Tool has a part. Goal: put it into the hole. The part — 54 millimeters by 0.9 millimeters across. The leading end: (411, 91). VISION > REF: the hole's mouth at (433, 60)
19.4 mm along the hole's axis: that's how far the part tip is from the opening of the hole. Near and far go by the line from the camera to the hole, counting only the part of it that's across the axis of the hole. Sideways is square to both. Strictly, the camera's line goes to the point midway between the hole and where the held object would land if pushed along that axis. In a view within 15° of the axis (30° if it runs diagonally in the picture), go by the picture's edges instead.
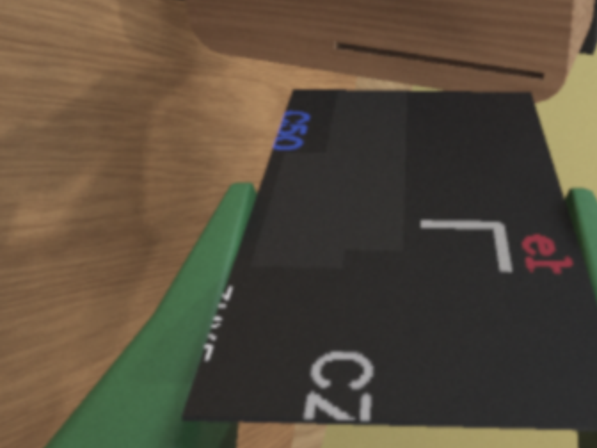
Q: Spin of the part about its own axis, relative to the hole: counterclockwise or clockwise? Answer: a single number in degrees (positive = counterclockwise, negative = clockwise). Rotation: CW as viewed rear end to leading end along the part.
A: -1
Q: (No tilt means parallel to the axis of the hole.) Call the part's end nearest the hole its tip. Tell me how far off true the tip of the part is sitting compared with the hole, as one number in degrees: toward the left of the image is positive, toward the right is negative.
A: 17°
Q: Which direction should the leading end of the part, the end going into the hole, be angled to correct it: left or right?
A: right
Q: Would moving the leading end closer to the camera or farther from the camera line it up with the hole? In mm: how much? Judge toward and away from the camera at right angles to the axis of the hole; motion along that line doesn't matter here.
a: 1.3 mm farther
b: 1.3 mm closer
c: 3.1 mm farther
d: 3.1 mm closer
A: a
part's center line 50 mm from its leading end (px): (409, 232)
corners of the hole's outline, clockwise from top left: (337, 42), (540, 72), (540, 79), (337, 49)
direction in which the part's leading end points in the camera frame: [0.03, -0.44, 0.90]
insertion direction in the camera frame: [0.37, -0.40, 0.84]
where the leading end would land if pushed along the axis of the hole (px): (439, 59)
